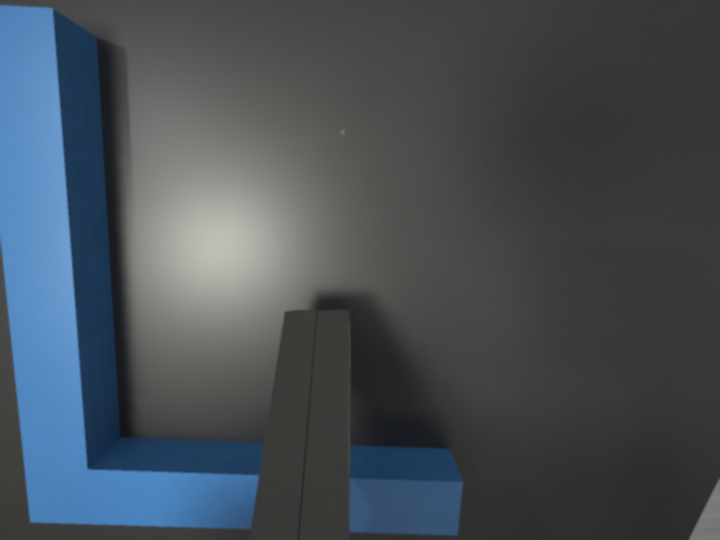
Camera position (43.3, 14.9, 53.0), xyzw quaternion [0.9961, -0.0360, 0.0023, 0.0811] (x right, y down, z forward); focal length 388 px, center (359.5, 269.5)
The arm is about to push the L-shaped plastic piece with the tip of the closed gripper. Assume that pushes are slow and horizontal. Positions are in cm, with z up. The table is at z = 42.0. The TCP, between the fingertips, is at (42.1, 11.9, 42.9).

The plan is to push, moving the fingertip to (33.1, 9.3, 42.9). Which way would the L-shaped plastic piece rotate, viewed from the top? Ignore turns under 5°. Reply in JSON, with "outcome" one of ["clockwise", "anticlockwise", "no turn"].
{"outcome": "no turn"}
